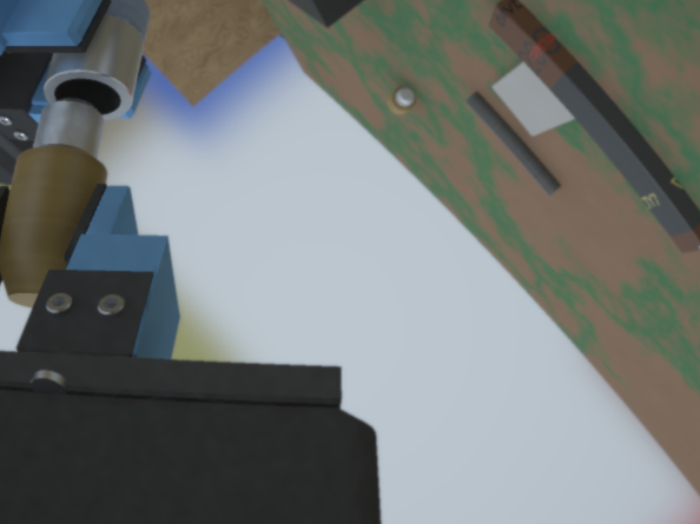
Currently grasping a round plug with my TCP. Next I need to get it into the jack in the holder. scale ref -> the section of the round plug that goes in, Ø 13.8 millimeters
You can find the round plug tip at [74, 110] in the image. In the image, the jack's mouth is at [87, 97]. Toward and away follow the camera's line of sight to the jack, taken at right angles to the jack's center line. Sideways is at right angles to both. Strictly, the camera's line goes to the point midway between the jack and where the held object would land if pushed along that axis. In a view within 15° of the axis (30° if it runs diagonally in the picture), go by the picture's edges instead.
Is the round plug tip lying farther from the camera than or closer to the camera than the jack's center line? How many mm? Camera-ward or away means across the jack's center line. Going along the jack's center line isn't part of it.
5 mm farther

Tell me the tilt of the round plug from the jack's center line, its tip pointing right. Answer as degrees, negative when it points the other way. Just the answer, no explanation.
0

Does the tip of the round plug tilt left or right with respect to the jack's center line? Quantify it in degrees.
0°
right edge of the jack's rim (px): [120, 104]
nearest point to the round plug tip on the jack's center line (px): [87, 99]
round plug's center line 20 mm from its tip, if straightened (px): [56, 195]
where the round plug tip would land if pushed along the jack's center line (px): [75, 108]
